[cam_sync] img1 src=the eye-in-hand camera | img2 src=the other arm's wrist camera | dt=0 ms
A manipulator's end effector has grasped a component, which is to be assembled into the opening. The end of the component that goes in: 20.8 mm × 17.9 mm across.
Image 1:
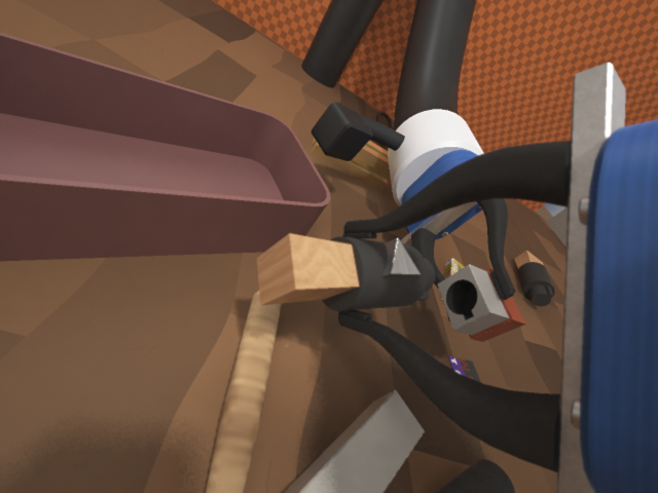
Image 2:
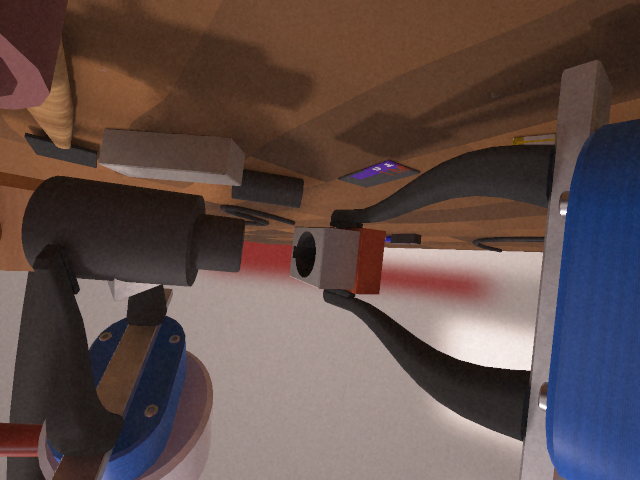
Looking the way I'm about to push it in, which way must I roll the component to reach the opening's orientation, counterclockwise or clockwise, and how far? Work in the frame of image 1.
Counterclockwise, 14.5°.
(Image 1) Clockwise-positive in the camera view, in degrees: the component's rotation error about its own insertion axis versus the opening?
14.5°
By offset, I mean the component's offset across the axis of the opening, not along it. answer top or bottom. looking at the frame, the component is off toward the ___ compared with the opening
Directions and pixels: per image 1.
top
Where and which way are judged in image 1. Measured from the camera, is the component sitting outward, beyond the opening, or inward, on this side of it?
Outward
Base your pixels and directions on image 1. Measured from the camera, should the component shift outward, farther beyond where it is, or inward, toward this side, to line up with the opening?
Inward
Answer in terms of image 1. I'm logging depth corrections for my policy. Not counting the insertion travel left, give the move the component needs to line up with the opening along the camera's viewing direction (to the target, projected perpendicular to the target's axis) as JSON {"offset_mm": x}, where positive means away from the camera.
{"offset_mm": -5.6}
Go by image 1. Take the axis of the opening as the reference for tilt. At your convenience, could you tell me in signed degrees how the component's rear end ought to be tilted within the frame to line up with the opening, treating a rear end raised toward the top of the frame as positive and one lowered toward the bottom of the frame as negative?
+11.2°
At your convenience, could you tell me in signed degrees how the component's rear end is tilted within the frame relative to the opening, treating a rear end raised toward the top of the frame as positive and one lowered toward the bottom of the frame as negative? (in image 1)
-11.2°
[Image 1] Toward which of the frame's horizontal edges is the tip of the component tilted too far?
Toward the top edge
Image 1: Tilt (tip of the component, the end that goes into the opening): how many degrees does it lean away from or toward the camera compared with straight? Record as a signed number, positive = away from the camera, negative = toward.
10.1°
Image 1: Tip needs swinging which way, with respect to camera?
Toward the camera.
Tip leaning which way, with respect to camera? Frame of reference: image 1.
Away from the camera.
